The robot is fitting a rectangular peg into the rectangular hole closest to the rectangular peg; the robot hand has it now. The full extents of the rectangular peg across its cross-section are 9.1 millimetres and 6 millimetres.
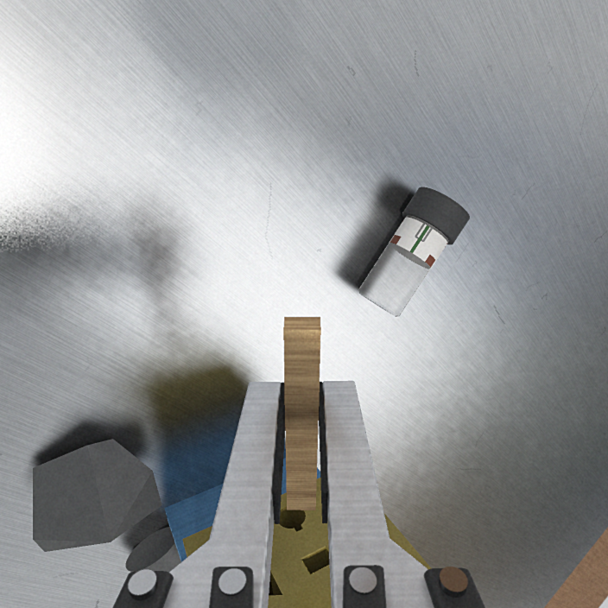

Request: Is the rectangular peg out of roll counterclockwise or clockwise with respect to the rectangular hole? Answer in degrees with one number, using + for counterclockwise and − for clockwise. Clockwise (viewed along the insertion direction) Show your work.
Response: Across its tip, its midline runs from [287, 501] to [315, 502]
Matched to the rectangular hole, that would run from [288, 507] to [313, 496]
So it's rolled about 28° clockwise
Answer: -28
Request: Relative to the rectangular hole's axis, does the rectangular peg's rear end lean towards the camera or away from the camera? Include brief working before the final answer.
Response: Tip at [301, 501]
50 mm back along its center line: [302, 382]
If it were straight, that would be at [289, 370]
The difference has a component of 11.5 px towards the camera
At about 2.05 px/mm, that's 11.5 / 2.05 = 5.6 mm
Its rear end leans asin(5.6 / 50) = 6° that way, so its tip points away from the camera
Answer: Towards
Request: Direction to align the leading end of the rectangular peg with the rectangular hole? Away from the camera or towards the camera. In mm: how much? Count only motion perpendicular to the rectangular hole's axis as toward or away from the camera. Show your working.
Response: Tip at [301, 501], rectangular hole at [318, 559]
Gap along the axis ≈ 24.9 mm
Pushed straight in, it lands at [306, 554]
Its miss has a component of 6.2 px away from the camera
Scale that way ≈ 2.62 px/mm
Offset = 6.2 / 2.62 = 2.4 mm
Answer: 2.4 mm towards
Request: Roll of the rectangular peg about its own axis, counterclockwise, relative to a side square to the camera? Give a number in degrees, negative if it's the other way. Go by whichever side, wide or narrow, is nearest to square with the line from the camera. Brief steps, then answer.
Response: Across its tip, its midline runs from [287, 501] to [315, 502]
Square to the camera, that would run from [287, 501] to [315, 501]
So it's rolled about 0°
Answer: 0
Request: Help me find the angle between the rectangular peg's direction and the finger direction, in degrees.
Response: 84
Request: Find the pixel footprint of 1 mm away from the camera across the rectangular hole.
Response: 2.7
